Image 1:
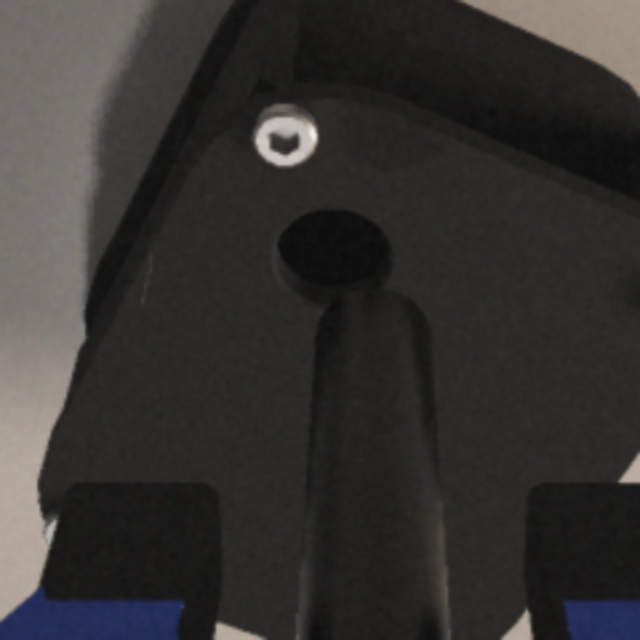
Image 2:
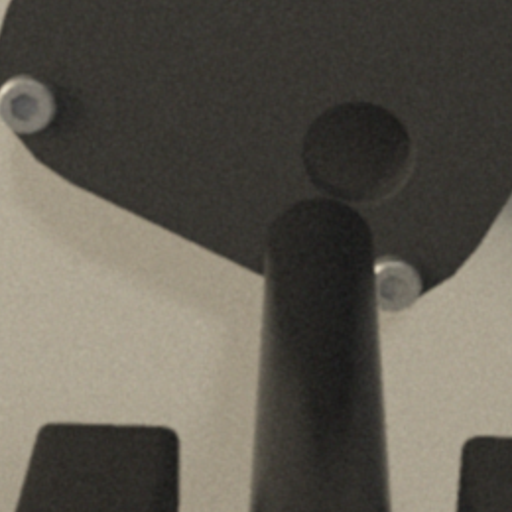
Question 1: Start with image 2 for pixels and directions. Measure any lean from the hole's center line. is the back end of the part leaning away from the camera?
yes

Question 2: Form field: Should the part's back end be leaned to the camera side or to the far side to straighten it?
The back end should be leaned 5° to the camera side.

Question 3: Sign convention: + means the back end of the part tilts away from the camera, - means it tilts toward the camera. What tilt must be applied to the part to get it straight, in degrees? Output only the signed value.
-5

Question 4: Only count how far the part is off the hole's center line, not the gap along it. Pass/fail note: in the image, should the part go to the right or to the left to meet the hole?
To the right

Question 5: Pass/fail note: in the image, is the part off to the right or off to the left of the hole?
Off to the left

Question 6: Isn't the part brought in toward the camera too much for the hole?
No

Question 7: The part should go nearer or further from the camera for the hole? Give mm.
Nearer, 2.1 mm.

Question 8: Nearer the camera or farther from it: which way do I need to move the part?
Nearer the camera.
